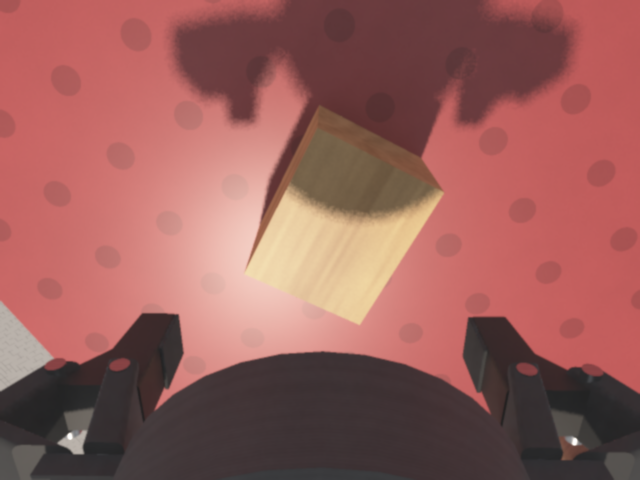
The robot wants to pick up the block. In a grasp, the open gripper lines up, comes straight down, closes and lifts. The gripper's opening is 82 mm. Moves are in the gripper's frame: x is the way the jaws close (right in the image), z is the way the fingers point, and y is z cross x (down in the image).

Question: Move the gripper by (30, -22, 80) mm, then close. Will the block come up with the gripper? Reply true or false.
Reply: false

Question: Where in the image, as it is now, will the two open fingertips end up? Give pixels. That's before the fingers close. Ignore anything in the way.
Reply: (297, 178) and (494, 180)

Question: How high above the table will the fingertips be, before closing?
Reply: 18 mm
